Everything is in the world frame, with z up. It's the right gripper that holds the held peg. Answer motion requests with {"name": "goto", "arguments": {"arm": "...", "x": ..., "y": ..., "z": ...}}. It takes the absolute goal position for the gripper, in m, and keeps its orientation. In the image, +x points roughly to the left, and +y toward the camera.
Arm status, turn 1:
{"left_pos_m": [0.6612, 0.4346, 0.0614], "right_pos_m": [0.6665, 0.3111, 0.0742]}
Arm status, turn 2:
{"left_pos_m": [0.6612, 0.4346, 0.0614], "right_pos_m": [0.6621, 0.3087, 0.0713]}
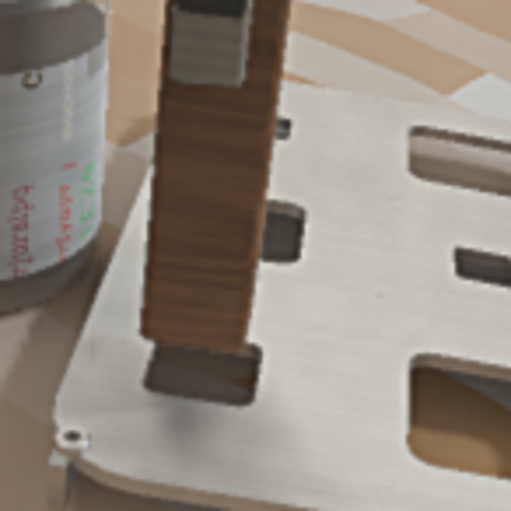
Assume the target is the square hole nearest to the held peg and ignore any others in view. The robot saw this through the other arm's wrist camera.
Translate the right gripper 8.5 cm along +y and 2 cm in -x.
{"name": "goto", "arguments": {"arm": "right", "x": 0.6421, "y": 0.3937, "z": 0.0713}}

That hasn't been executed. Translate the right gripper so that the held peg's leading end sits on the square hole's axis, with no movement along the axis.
{"name": "goto", "arguments": {"arm": "right", "x": 0.6600, "y": 0.3089, "z": 0.0713}}
